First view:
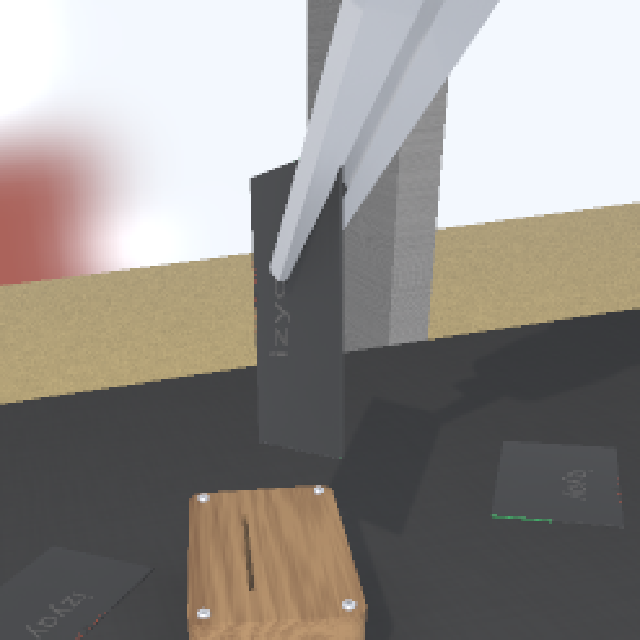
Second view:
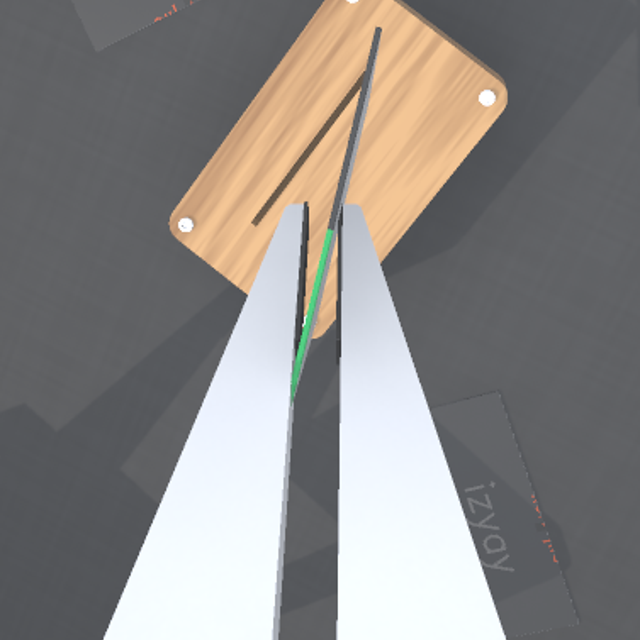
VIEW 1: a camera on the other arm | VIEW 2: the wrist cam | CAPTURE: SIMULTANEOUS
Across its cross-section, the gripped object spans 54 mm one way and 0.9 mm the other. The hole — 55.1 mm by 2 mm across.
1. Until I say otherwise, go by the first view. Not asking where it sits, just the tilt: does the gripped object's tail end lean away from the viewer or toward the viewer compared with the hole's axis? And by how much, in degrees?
away, 15°
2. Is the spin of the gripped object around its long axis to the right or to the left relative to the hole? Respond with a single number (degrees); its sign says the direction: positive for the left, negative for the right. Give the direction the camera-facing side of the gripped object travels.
-24
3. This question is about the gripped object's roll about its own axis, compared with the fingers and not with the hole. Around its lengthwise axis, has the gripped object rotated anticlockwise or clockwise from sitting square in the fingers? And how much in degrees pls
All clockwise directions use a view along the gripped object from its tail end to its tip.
clockwise, 13°
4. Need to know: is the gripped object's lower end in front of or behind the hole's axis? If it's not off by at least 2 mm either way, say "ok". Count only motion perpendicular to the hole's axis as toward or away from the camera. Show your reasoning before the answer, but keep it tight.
The first view: tip at (297, 449), hole at (247, 548)
The second view: tip at (340, 210), hole at (308, 150)
Let g be the gap along the axis, d the offset away from the first view's camera, and s the offset to the right in the first view
s ≈ 17.9 mm
In the first view it looks 32.3 mm out along the axis: 0.87 g + 0.5 d - 0.02 s = 32.3
In the second view it looks 1.3 mm out along the axis: 0.26 g - 0.93 d - 0.28 s = 1.3
Solving: g = 35.7 mm, d = 3.2 mm
Final answer: behind
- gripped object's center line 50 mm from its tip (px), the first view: (294, 290)
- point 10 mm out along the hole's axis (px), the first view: (246, 524)
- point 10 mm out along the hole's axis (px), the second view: (300, 156)
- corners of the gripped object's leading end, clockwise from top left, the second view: (363, 106), (367, 107), (317, 316), (314, 315)
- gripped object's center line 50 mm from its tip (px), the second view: (337, 214)
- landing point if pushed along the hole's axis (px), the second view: (363, 184)
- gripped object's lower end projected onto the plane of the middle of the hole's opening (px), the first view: (297, 542)
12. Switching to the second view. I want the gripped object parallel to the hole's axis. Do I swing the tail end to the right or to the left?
left
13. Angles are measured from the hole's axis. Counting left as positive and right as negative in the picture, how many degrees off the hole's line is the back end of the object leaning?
-9°
